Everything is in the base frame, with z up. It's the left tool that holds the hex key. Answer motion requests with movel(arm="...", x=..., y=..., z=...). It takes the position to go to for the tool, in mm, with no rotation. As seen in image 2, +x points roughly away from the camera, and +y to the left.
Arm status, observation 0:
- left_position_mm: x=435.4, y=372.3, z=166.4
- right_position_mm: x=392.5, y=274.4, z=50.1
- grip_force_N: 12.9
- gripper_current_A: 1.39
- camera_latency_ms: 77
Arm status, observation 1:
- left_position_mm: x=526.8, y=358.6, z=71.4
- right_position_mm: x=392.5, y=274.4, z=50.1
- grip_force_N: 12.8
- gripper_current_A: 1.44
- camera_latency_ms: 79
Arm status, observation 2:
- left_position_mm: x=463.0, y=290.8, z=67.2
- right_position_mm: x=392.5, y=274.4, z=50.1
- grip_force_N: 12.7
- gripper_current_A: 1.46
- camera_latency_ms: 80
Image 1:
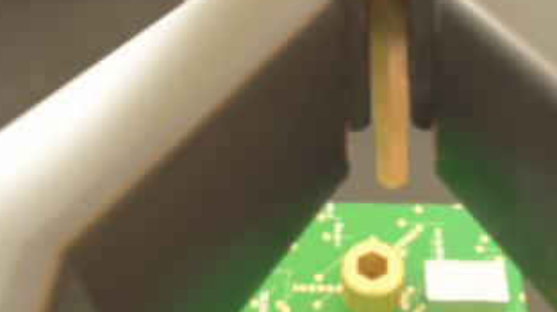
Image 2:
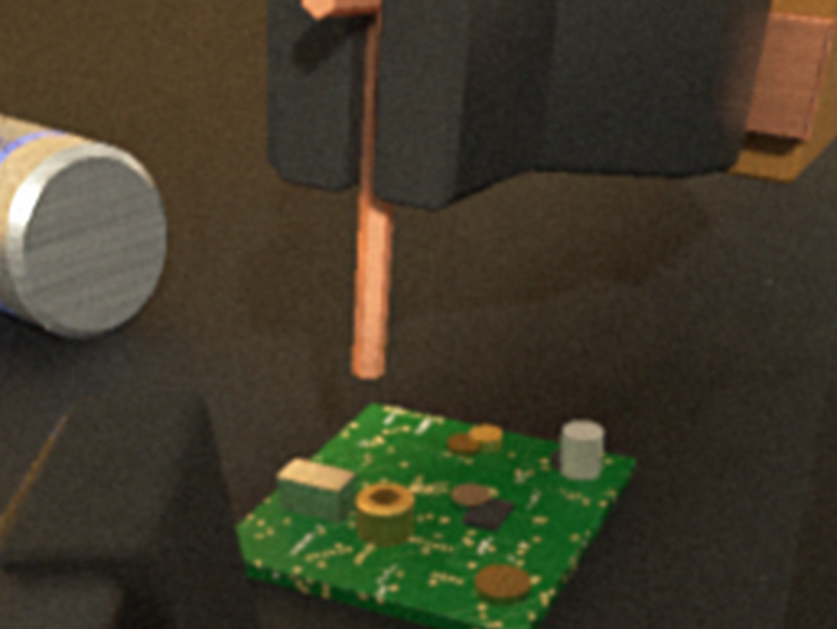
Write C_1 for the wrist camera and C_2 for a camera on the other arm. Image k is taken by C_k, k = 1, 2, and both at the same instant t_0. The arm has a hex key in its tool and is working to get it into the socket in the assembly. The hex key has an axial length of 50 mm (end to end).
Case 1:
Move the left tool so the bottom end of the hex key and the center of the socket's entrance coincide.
movel(arm="left", x=461.7, y=288.9, z=47.9)
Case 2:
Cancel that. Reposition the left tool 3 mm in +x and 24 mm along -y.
movel(arm="left", x=466.0, y=266.8, z=67.2)
